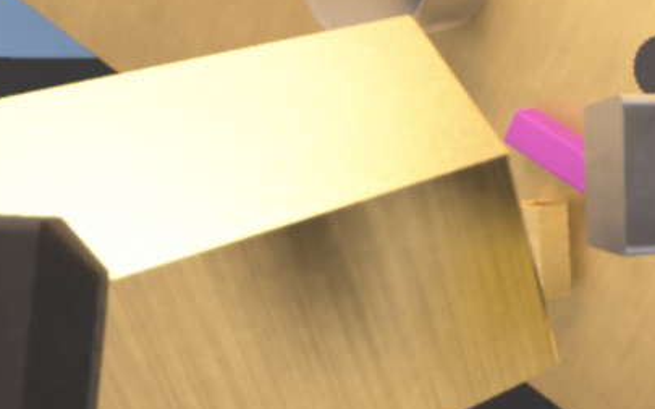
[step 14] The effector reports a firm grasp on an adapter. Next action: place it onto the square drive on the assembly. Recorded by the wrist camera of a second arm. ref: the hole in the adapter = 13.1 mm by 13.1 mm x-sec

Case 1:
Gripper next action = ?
Swing the adapter's back end 17° up in the image and 10° farther from the camera, pivoting on its leading end. Roll it 15° counterclockwise, as seen from its back end. Move the adapter 2.7 mm up in the image and 0.8 mm closer to the camera. Then slide it straight on.
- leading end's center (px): (465, 212)
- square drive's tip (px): (602, 175)
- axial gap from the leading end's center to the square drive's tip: 11.1 mm
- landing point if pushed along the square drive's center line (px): (601, 207)
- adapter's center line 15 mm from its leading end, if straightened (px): (251, 219)
